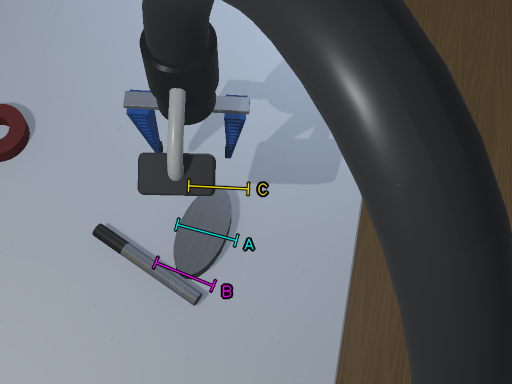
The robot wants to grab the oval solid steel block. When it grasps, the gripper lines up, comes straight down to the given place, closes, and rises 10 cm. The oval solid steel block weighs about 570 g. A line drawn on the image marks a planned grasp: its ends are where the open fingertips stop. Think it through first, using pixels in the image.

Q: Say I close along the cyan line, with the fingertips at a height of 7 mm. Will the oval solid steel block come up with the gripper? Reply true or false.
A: Open fingertips: (177, 224) and (236, 240)
Way in: clear.
The fingers overlap it by 9 mm from their tips.
Width at the pads: 53 mm
Once gripped, the pads press on it head-on.
Weight: about 570 g
Center of mass: (203, 232), 1 mm horizontally from the middle of where it's gripped
The pads can hold that.
Answer: true
